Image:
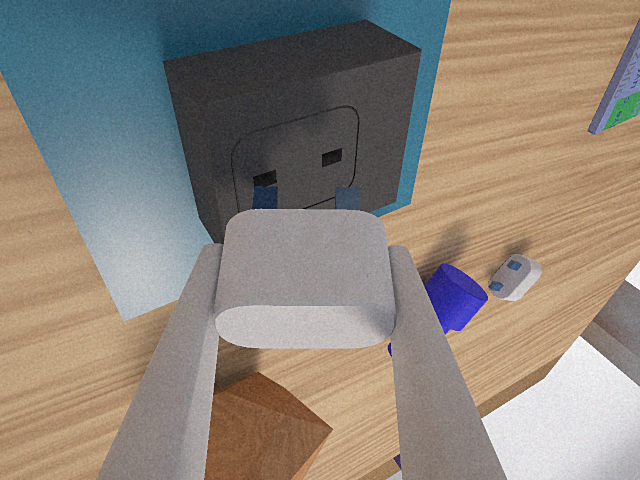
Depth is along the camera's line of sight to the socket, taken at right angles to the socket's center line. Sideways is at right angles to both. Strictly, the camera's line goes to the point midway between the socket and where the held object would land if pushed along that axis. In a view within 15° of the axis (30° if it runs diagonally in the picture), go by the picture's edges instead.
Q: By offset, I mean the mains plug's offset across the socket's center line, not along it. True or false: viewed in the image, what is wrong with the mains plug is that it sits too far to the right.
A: False

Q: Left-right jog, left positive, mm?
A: -2.9 mm

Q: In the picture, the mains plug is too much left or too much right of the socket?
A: Too much left

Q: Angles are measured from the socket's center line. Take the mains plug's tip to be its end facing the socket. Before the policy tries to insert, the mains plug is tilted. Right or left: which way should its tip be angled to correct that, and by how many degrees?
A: Left, 29 degrees

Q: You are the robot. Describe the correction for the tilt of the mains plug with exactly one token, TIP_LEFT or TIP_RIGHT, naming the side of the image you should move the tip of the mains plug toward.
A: TIP_LEFT
